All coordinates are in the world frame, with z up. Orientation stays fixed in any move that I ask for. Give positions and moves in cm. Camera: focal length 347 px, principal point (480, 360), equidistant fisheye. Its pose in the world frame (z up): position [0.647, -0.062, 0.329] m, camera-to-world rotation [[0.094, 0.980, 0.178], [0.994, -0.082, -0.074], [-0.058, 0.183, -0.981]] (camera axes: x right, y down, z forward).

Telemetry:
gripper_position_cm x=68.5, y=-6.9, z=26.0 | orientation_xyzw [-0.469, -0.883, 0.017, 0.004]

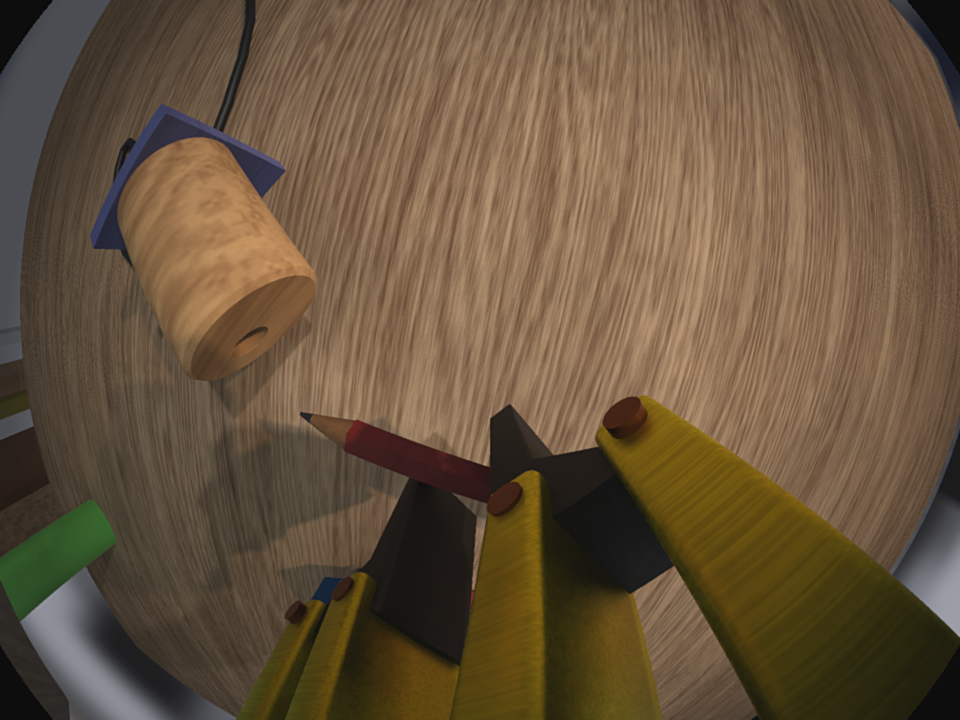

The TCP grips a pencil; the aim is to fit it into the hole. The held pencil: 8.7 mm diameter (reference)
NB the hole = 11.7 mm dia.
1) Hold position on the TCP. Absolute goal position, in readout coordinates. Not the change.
x=68.5, y=-6.9, z=26.0

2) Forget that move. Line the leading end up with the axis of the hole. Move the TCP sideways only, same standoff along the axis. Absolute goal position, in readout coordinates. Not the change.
x=68.6, y=-7.1, z=25.7
